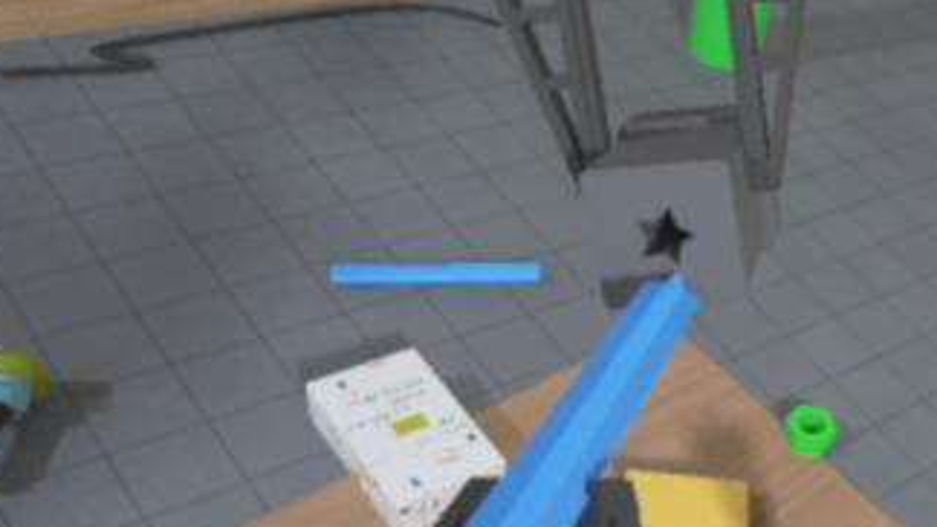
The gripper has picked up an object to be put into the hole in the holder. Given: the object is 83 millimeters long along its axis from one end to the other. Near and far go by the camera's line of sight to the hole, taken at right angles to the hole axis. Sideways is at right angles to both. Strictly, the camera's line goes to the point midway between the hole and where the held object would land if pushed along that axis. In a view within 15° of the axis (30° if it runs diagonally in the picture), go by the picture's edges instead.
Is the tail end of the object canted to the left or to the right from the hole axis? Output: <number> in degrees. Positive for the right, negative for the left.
-1

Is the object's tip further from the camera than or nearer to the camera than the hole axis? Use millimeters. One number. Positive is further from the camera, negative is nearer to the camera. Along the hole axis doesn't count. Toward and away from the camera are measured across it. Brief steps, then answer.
Tip at (672,297), hole at (664,237)
Gap along the axis ≈ 0.3 mm
Pushed straight in, it lands at (672,296)
Its miss has a component of 46.8 px further from the camera
Scale that way ≈ 6.62 px/mm
Offset = 46.8 / 6.62 = 7.1 mm
=> 7.1

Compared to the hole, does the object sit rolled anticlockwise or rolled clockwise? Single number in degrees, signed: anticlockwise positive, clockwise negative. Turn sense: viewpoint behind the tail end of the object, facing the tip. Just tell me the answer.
-5

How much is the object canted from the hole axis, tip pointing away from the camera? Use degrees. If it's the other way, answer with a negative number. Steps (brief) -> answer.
If it were straight, the object would be seen about 22° from end-on
It's seen about 23° from end-on
Its tail end leans 23 - 22 = 1° further from the camera, so its tip points nearer to the camera
=> -1

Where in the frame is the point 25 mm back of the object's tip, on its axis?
(627,366)

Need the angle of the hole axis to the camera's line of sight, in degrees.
20

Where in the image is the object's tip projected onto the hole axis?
(664,238)

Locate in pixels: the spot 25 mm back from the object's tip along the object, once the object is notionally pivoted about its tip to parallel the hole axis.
(634,365)
